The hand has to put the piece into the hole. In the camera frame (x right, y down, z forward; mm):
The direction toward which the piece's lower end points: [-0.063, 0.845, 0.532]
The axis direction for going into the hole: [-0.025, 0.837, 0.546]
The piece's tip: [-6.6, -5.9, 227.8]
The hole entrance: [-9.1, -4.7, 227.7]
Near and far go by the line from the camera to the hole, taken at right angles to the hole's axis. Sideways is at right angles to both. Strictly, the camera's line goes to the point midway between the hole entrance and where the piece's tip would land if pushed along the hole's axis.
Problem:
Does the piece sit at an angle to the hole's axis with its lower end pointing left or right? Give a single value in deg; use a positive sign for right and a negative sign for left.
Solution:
-2.2

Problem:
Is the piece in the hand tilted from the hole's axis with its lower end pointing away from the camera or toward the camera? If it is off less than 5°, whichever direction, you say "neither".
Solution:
neither

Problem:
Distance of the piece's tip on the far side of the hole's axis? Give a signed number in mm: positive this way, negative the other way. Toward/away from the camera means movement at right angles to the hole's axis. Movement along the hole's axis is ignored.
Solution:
+0.7

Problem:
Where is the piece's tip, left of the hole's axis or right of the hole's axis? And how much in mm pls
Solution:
2.5 mm right
